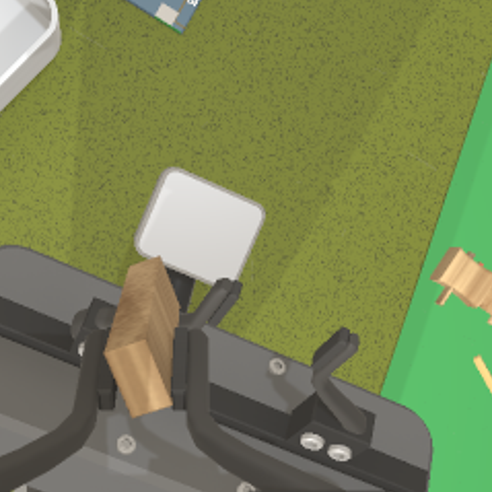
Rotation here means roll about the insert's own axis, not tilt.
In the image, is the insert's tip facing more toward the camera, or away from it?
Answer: away

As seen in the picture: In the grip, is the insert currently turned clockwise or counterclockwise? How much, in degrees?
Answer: 19° counterclockwise

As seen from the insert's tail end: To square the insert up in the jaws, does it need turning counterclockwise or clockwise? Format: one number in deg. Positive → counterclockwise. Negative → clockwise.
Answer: -19

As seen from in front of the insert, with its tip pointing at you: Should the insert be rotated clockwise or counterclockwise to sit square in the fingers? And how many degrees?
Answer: 19° counterclockwise

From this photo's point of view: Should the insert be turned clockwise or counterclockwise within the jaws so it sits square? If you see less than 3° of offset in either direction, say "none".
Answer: clockwise
